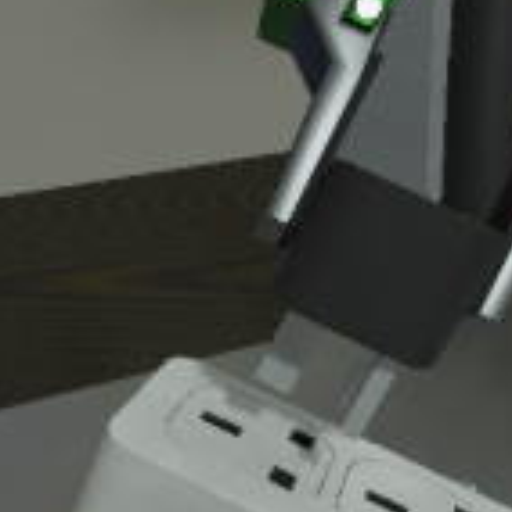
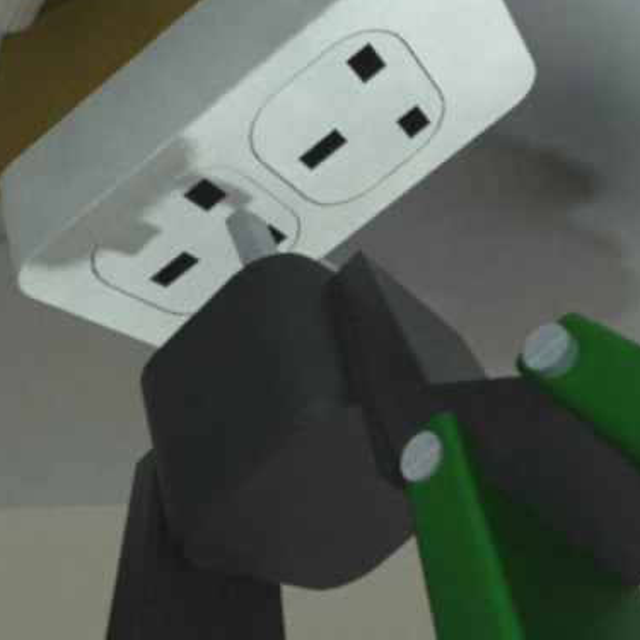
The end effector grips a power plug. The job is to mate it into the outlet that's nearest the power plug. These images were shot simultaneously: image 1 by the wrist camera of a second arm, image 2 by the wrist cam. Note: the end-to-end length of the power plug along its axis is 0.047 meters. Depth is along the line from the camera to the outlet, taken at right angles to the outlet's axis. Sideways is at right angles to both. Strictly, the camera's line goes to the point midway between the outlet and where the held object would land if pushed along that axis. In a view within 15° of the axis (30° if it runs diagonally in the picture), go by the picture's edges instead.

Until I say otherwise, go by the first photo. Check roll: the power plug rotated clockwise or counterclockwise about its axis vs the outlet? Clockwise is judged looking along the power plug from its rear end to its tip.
counterclockwise
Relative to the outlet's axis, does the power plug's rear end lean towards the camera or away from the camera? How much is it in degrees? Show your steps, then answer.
If it were straight, the power plug would be seen about 68° from end-on
It's seen about 78° from end-on
Its rear end leans 78 - 68 = 10° away from the camera, so its tip points towards the camera
Answer: away, 10 deg
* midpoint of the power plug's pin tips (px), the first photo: [303, 400]
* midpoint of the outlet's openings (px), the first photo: [252, 438]
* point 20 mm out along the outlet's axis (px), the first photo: [290, 360]
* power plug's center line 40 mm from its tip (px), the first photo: [397, 227]
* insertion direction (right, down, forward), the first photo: [-0.31, 0.83, 0.47]
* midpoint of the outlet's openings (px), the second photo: [202, 247]
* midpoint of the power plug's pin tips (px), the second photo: [249, 278]
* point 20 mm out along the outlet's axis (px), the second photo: [236, 326]
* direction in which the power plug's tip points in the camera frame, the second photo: [-0.35, -0.53, 0.78]
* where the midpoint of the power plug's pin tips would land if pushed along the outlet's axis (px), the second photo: [226, 228]
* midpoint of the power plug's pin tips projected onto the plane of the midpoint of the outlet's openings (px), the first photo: [278, 451]
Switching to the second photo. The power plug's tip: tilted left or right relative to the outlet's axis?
right
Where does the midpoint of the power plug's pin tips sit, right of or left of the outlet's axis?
right
